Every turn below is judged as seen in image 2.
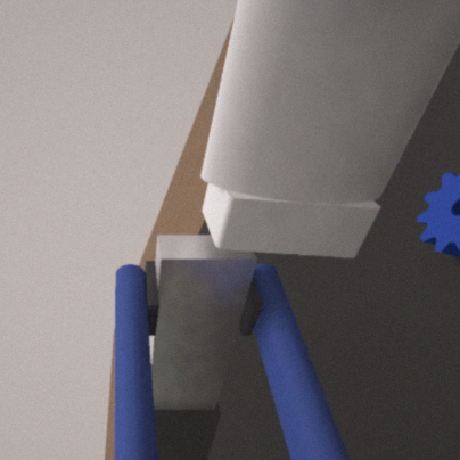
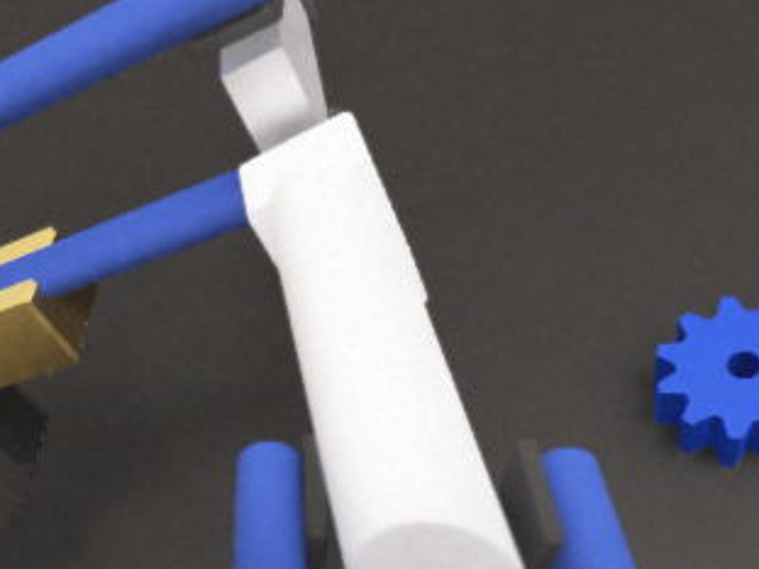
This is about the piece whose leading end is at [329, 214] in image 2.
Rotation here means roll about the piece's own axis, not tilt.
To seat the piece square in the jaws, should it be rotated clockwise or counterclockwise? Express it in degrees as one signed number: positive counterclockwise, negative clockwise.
-27
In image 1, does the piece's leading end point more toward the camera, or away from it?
Away
